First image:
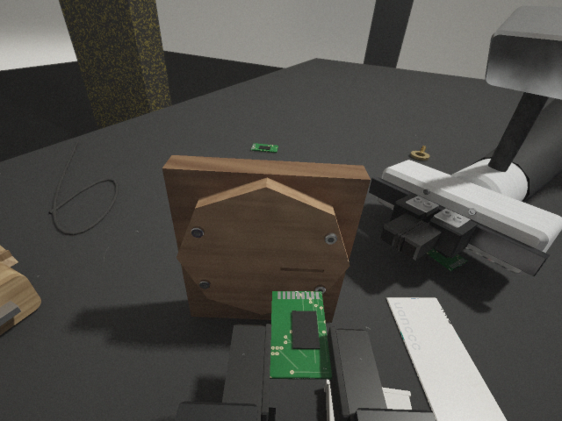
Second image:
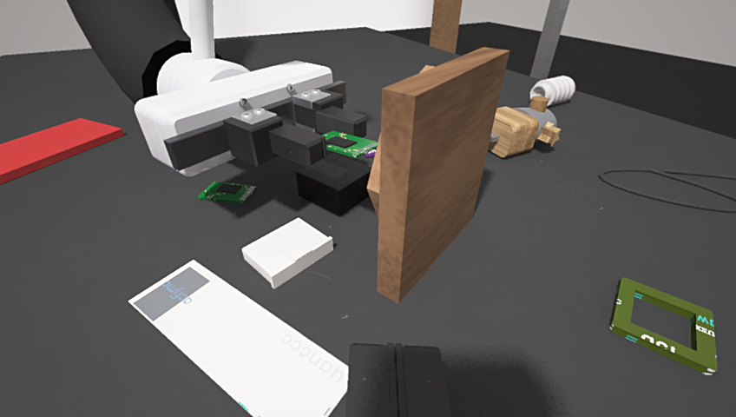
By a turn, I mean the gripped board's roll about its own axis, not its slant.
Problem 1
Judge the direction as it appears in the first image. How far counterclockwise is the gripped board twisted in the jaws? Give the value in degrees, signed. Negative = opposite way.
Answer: 4

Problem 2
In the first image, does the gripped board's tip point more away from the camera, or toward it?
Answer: away

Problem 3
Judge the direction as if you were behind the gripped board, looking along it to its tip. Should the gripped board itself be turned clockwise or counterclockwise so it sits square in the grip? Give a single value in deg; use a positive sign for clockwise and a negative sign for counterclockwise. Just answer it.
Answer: 4

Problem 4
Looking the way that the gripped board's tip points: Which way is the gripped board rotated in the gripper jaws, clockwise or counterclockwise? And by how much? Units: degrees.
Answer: counterclockwise, 4 deg

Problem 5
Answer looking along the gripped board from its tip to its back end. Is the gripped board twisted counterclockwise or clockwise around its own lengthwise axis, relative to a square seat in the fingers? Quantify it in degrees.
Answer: clockwise, 4 deg
